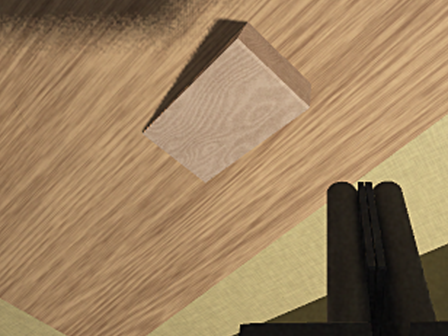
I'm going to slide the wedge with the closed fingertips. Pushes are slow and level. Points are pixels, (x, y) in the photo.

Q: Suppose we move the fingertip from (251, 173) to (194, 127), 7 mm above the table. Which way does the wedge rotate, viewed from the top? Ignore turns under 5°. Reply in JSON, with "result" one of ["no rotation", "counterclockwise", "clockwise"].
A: {"result": "clockwise"}
